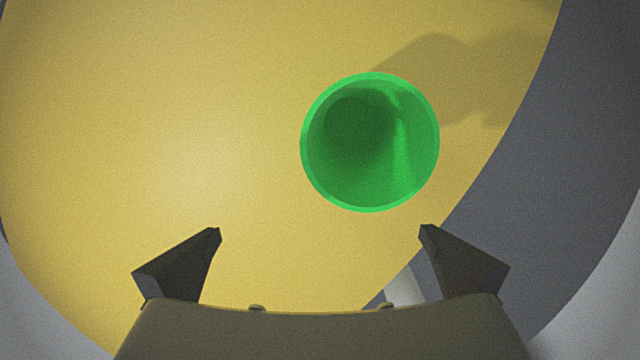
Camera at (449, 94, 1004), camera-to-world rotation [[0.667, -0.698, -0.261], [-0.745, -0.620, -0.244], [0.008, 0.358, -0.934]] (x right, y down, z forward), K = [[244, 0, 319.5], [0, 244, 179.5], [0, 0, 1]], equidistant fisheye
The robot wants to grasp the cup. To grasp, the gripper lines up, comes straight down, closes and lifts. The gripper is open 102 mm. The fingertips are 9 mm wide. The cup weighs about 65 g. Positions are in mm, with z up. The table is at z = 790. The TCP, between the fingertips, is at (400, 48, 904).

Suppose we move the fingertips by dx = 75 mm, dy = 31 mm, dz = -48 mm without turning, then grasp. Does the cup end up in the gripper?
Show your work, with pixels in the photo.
Open fingertips: (279, 77) and (440, 83)
Their height above the table: 66 mm
Way in: clear.
The fingers overlap it by 29 mm from their tips.
They meet a corner or a slope.
That's too steep for friction to hold.
Answer: No
